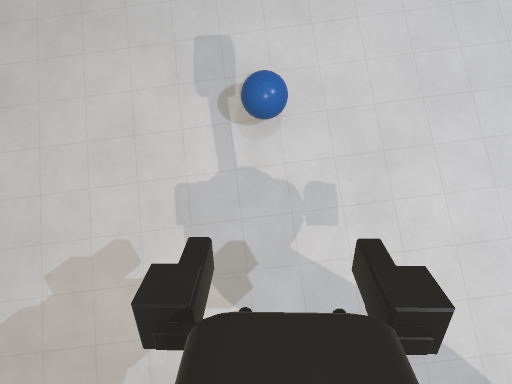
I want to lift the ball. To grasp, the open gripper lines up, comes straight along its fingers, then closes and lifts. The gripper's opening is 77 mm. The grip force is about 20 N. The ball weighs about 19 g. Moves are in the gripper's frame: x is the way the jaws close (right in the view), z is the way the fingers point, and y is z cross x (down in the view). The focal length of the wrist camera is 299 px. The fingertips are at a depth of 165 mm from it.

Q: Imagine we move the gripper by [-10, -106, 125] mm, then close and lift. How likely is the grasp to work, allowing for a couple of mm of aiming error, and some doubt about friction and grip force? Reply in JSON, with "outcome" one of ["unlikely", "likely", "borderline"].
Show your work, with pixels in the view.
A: Open fingertips: [215, 40] and [315, 39]
Their height above the table: 45 mm
Way in: clear.
Between the pads: nothing. They close 10 mm to the side of it.
Answer: {"outcome": "unlikely"}

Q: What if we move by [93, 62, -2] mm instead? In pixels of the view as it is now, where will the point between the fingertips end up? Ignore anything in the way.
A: [427, 335]

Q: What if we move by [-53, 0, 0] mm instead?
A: [187, 252]

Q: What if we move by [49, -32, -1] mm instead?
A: [383, 203]

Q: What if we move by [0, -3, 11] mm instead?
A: [281, 236]
